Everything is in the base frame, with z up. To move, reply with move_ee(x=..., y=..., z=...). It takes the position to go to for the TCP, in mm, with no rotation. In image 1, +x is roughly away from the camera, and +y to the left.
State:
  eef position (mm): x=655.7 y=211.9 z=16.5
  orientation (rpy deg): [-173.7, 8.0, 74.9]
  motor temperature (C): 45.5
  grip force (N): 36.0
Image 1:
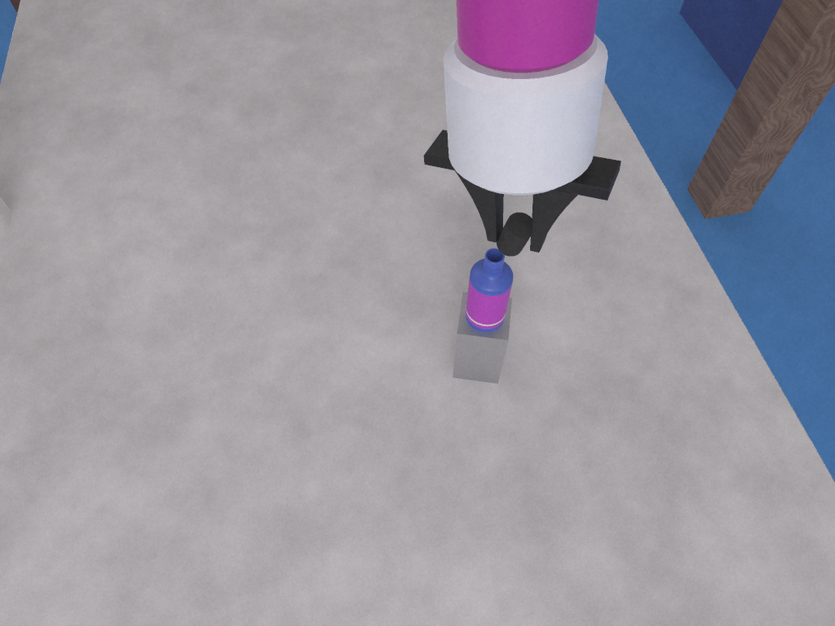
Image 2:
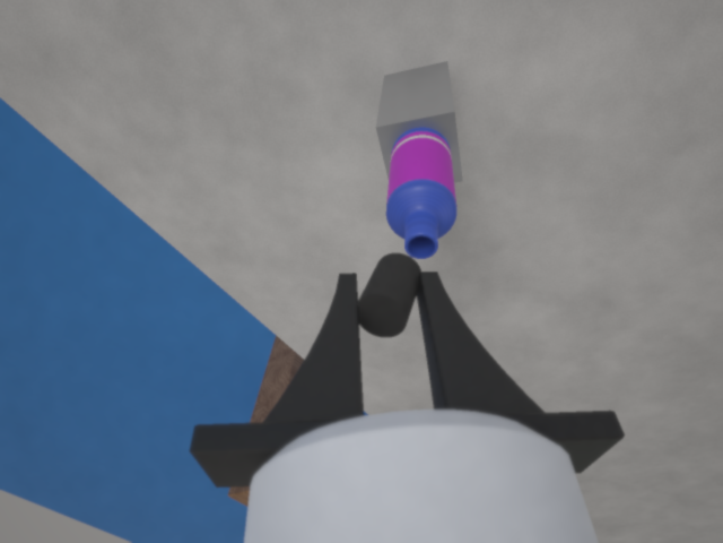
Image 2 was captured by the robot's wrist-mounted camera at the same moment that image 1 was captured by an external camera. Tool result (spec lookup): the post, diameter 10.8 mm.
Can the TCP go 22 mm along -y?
move_ee(x=655.7, y=189.9, z=16.5)
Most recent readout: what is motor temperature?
45.5 C
